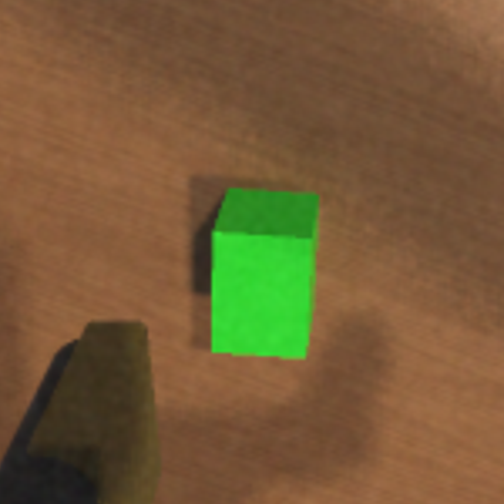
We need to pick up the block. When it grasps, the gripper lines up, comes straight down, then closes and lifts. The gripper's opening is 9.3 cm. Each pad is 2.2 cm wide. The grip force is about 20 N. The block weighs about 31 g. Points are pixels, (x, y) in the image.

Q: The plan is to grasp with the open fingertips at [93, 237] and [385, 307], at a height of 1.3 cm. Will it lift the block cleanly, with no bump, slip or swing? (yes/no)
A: yes
